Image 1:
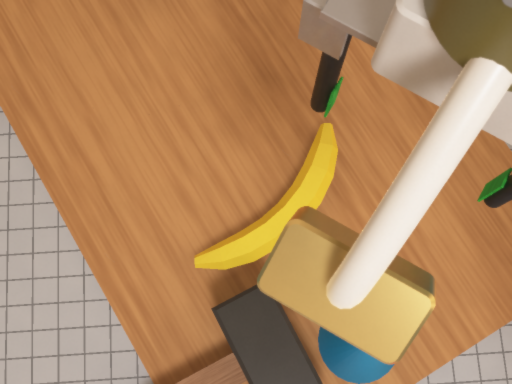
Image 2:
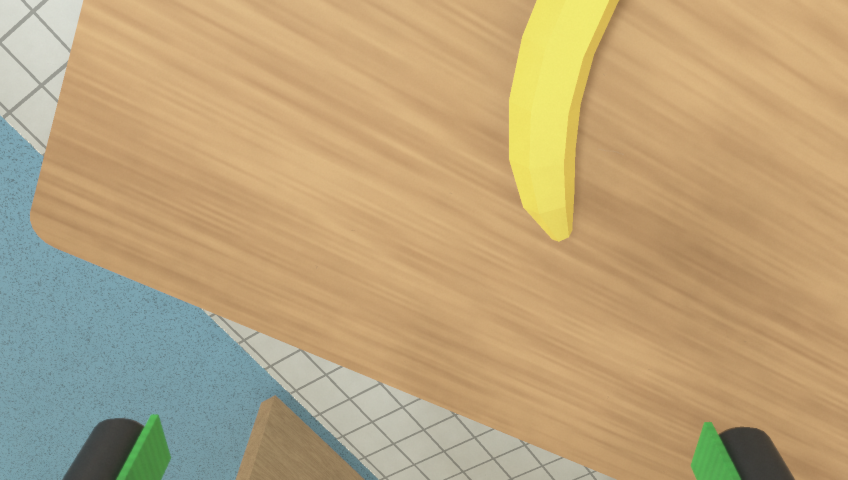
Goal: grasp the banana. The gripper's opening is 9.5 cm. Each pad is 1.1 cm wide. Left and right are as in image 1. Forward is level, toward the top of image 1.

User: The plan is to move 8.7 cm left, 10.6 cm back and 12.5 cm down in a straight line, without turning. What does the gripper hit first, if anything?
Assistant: The mallet
